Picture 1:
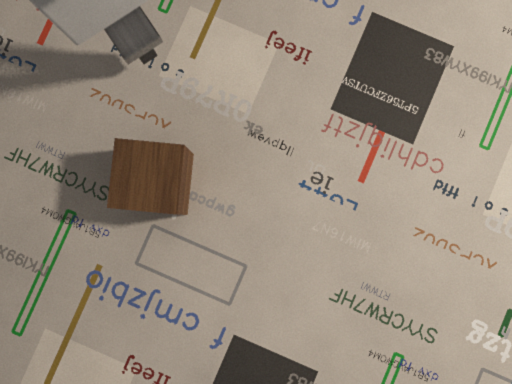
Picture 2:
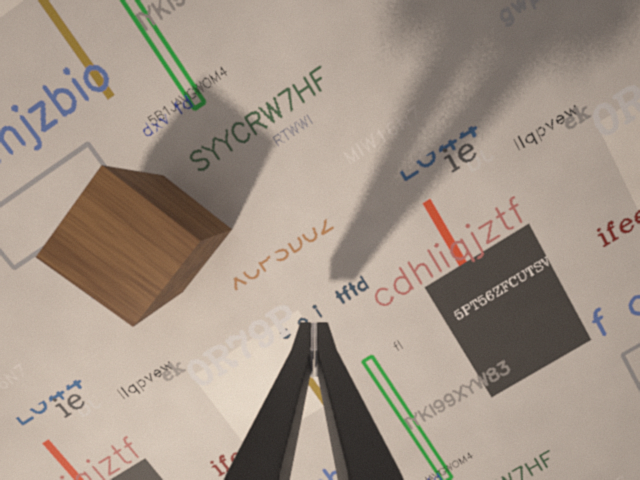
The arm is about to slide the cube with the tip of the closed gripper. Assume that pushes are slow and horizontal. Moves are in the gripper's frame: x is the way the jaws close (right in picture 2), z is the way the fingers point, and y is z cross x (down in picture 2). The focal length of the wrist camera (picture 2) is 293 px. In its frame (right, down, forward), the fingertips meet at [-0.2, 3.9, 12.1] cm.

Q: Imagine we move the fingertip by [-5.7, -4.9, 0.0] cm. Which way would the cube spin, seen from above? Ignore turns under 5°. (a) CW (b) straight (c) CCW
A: c
